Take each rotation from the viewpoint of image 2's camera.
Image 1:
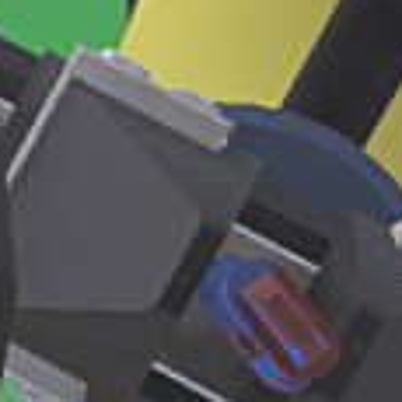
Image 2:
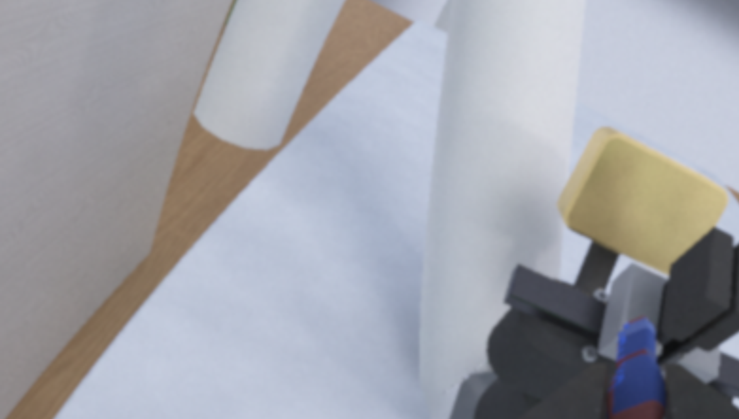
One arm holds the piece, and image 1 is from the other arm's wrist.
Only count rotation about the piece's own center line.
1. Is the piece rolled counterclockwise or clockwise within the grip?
Counterclockwise
